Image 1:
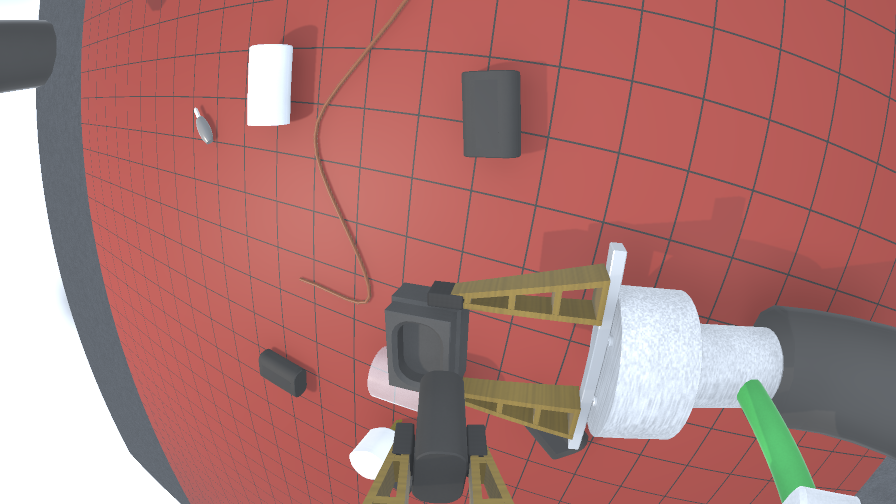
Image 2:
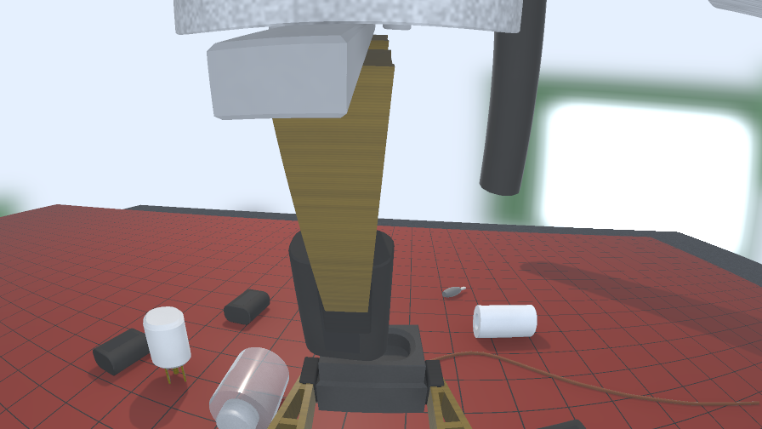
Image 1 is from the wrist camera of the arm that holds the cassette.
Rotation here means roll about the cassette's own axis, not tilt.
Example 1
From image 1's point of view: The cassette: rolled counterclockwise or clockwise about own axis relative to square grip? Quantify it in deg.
clockwise, 4°
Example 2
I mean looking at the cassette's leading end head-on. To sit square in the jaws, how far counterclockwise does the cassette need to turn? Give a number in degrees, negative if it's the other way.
-4
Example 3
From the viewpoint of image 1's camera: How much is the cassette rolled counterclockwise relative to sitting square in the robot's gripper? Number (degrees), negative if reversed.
-4
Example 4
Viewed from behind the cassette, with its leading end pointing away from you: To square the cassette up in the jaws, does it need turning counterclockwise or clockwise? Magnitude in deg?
counterclockwise, 4°
